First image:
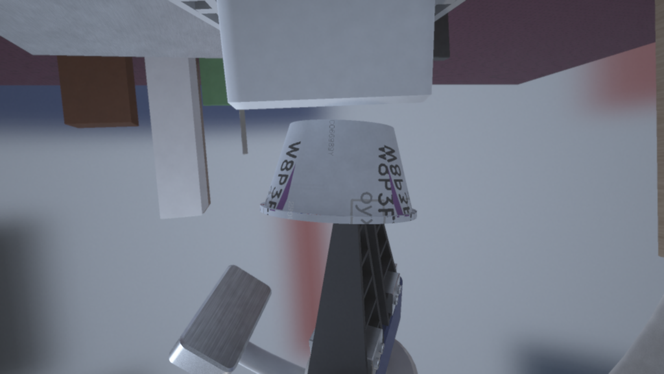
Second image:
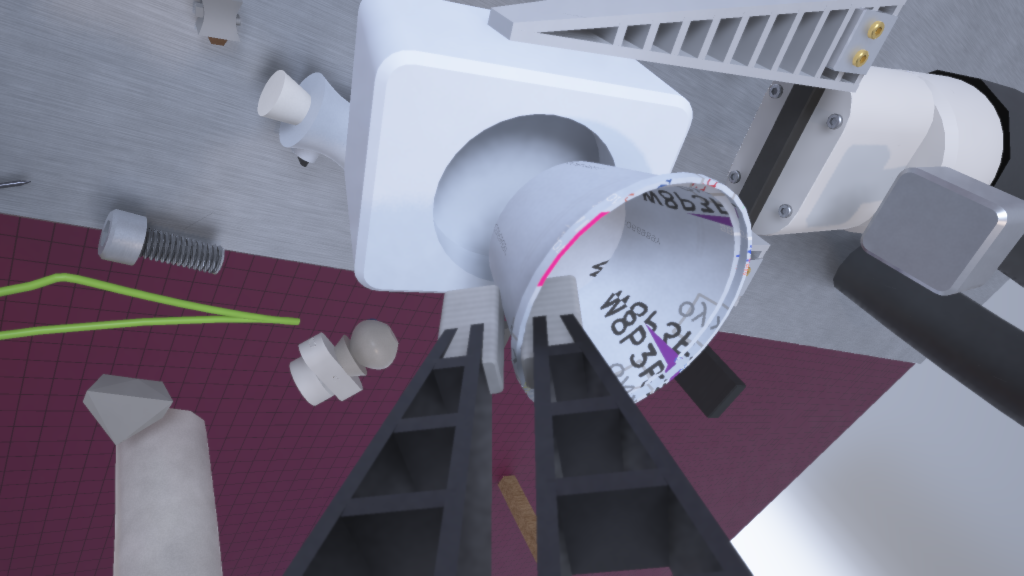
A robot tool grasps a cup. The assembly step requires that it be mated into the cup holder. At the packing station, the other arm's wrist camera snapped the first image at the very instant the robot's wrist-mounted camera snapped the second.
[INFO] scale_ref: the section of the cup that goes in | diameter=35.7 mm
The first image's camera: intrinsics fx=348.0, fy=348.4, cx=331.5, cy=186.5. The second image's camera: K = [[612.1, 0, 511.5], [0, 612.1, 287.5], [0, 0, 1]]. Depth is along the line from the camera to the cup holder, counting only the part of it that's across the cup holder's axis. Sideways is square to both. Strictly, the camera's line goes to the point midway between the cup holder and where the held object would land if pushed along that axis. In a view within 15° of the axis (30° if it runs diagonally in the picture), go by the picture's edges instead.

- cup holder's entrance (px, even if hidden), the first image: (333, 102)
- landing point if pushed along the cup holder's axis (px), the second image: (549, 218)
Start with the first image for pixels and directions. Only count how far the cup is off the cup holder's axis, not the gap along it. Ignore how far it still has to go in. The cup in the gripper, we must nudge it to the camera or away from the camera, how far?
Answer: Away from the camera, 6.0 mm.
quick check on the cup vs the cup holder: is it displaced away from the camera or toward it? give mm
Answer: toward the camera, 6.0 mm
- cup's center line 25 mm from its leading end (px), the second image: (627, 297)
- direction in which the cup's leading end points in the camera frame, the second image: [-0.47, -0.53, 0.71]
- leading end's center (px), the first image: (341, 127)
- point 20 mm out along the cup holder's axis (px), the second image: (555, 255)
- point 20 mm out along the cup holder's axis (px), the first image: (335, 158)
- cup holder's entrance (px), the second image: (528, 206)
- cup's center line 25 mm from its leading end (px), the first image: (338, 199)
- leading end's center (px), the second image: (560, 236)
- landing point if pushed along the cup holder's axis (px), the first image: (341, 103)
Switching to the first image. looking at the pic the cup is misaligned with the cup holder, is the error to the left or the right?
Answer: to the right
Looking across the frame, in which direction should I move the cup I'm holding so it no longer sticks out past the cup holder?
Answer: To the left.
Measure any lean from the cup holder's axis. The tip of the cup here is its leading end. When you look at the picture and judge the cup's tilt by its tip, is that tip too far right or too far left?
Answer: The tip is too far right.
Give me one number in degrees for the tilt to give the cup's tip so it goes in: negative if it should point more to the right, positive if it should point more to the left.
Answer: +4°
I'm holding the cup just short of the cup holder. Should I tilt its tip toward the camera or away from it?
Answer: Toward the camera.
